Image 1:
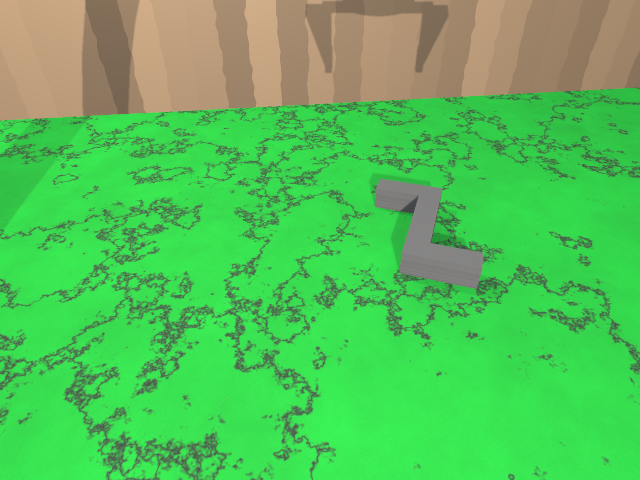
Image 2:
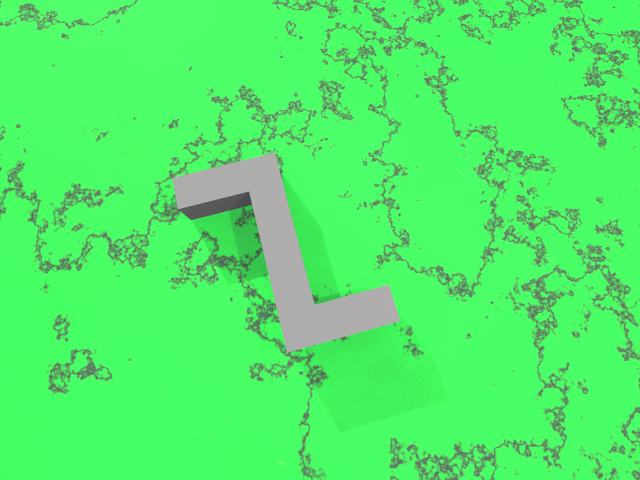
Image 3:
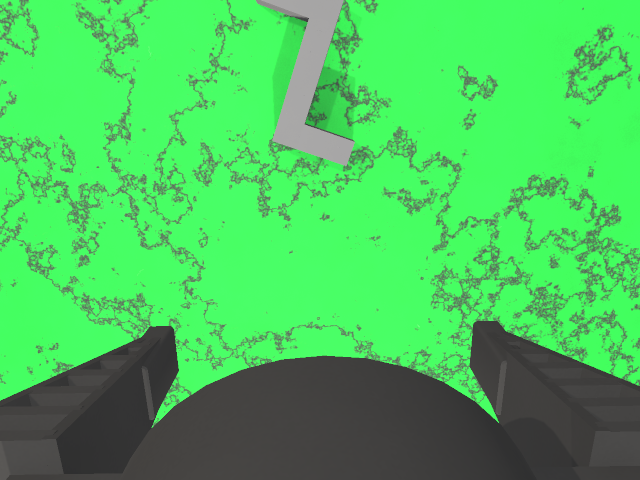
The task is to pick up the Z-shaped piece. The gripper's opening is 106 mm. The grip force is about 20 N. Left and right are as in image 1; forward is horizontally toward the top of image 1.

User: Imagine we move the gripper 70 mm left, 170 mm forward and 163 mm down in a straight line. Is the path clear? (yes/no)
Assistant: yes
